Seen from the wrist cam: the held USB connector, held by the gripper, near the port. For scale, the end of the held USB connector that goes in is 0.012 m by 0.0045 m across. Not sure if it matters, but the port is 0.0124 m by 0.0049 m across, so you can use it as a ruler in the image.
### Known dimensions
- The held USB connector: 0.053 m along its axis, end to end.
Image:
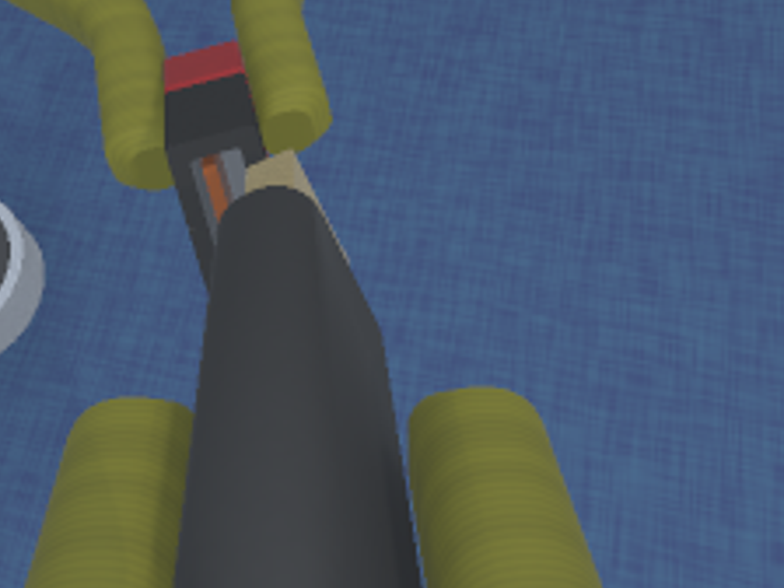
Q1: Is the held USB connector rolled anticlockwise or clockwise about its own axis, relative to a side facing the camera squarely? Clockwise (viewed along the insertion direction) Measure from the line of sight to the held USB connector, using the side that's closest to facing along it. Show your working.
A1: Across its leading end, its midline runs from (274, 225) to (321, 205)
Square to the camera, that would run from (272, 216) to (323, 214)
So it's rolled about 23° anticlockwise
=> anticlockwise
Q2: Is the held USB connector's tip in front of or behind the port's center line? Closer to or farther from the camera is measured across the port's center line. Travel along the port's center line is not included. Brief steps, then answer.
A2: Leading end at (297, 215), port at (231, 211)
Gap along the axis ≈ 9.0 mm
Pushed straight in, it lands at (286, 167)
Its miss has a component of 31.7 px toward the viewer
Scale that way ≈ 9.42 px/mm
Offset = 31.7 / 9.42 = 3.4 mm
=> in front
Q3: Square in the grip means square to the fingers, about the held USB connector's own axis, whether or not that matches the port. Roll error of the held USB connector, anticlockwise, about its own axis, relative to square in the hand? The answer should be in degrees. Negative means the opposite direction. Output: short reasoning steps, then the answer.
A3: Across its leading end, its midline runs from (274, 225) to (321, 205)
Square in the fingers, that would run from (272, 216) to (323, 214)
So it's rolled about 23° anticlockwise
=> 23
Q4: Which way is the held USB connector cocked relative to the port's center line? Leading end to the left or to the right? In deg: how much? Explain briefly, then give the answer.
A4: Leading end at (297, 215)
30 mm back along its center line: (305, 440)
If it were straight, that would be at (359, 462)
The difference has a component of 49.4 px to the left
At about 16.39 px/mm, that's 49.4 / 16.39 = 3.0 mm
Its back end leans asin(3.0 / 30) = 6° that way, so its leading end points to the right
=> 6 degrees right
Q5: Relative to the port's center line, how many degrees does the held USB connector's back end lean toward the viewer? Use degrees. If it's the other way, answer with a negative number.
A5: 4
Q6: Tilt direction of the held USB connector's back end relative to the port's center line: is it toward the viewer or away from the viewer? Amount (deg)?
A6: 4 degrees toward
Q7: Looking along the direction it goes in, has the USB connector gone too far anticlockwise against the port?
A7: Yes
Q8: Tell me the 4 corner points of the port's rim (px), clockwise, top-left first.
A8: (189, 161), (240, 147), (271, 259), (222, 273)
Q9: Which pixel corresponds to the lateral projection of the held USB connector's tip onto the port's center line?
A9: (238, 262)
